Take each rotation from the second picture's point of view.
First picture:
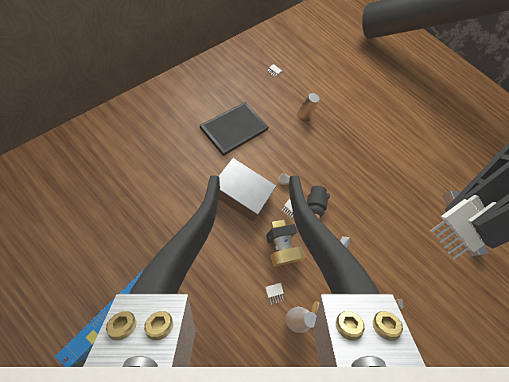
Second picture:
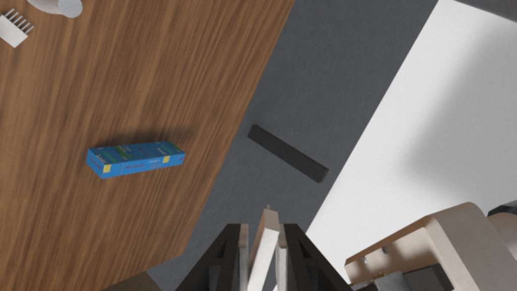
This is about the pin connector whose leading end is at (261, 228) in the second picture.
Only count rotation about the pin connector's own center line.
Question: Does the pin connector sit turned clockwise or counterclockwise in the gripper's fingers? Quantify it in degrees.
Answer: 16° clockwise

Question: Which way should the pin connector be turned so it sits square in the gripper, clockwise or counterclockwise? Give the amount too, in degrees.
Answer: 16° counterclockwise
